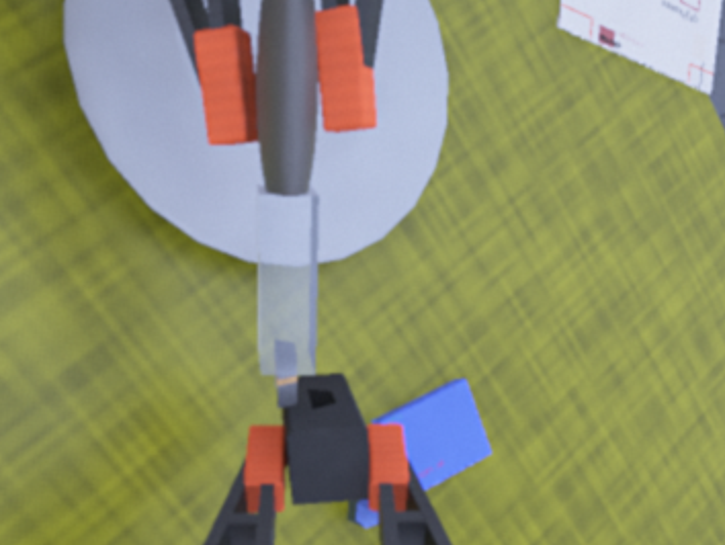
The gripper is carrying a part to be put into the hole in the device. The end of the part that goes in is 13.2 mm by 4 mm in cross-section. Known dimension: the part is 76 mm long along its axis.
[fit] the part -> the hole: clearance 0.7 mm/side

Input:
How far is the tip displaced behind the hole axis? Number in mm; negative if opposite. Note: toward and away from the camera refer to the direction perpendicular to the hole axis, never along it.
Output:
-8.9
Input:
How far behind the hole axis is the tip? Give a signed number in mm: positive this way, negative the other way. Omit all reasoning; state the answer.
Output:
-8.9
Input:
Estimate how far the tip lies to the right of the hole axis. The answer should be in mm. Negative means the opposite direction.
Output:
-7.8
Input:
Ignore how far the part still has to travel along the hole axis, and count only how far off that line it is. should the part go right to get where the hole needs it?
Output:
yes
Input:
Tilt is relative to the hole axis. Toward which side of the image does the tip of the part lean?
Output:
Left
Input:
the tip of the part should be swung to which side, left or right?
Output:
right
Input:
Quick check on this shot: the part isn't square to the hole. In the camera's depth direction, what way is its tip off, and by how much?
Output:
Away from the camera, 3°
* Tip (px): (285, 397)
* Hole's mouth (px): (321, 397)
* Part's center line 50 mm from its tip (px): (286, 143)
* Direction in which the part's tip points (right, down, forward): [-0.03, 0.91, 0.42]
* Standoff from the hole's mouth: 3.3 mm
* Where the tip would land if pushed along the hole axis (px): (286, 412)
